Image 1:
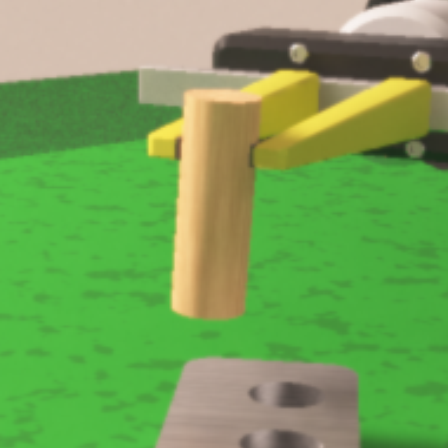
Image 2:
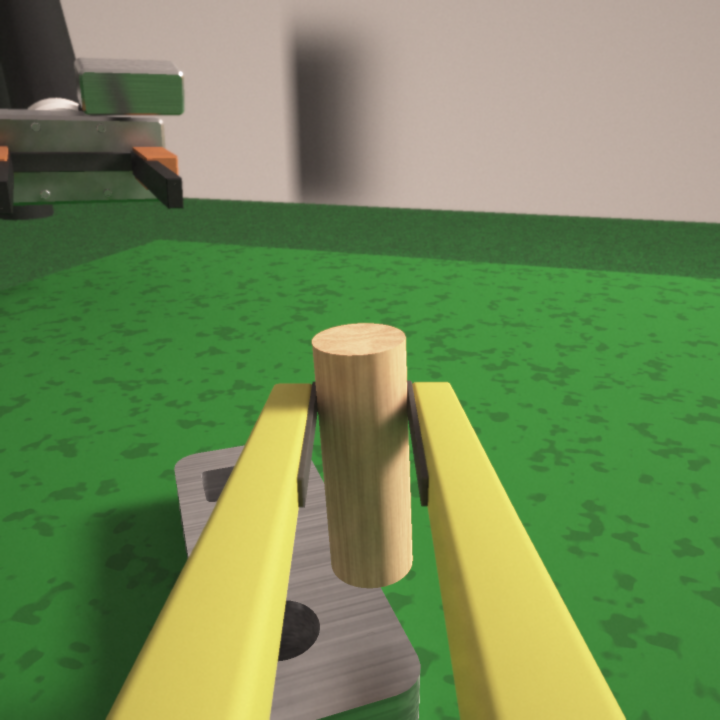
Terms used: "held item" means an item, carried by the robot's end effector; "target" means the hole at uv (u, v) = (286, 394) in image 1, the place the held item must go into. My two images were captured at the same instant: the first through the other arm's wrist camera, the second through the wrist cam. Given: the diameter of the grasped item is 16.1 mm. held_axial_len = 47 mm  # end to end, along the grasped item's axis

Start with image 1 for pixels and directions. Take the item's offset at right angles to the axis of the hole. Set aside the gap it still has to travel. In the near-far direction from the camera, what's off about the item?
It's too far from the camera.
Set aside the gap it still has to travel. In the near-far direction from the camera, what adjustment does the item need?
Move it nearer the camera.
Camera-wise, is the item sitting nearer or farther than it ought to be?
farther
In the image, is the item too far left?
Yes
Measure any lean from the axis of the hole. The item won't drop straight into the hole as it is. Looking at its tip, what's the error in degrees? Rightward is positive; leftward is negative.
-2°
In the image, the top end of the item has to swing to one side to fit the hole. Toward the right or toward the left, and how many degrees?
Toward the left, 2°
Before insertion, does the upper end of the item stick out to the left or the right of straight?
right
